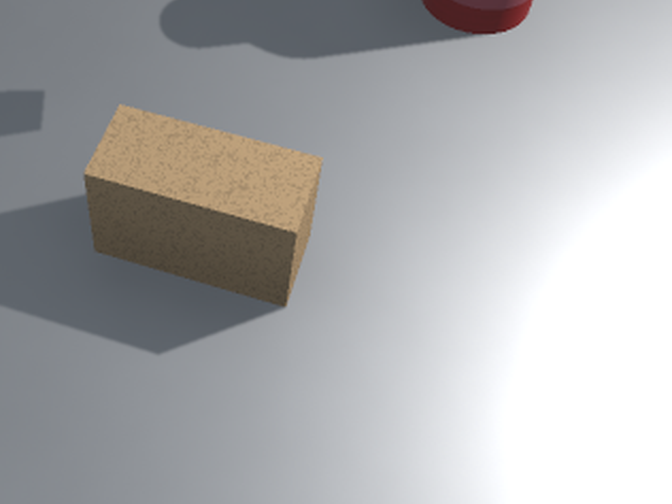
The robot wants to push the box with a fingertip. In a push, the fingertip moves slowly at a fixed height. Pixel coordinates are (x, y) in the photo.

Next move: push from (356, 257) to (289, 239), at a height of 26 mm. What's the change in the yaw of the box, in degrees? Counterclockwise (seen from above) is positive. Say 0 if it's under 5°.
0
